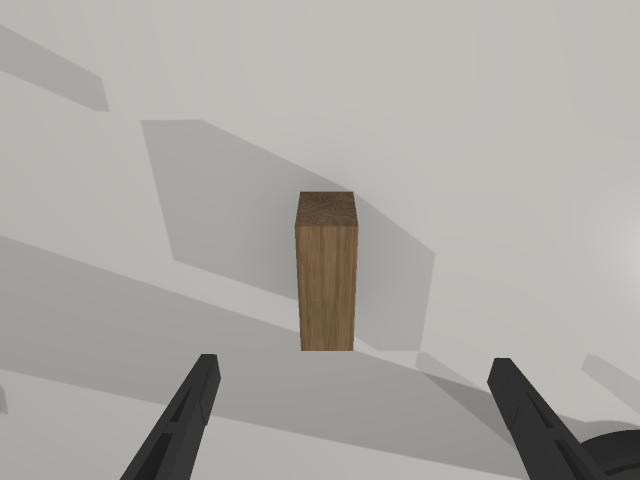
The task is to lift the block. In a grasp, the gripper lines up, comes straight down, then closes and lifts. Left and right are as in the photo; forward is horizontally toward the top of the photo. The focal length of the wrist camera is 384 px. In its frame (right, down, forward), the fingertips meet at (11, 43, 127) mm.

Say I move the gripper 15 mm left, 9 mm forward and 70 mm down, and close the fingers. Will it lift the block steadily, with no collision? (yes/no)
yes

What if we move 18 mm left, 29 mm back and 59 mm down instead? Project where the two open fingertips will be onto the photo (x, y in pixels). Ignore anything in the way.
(220, 315) and (398, 317)
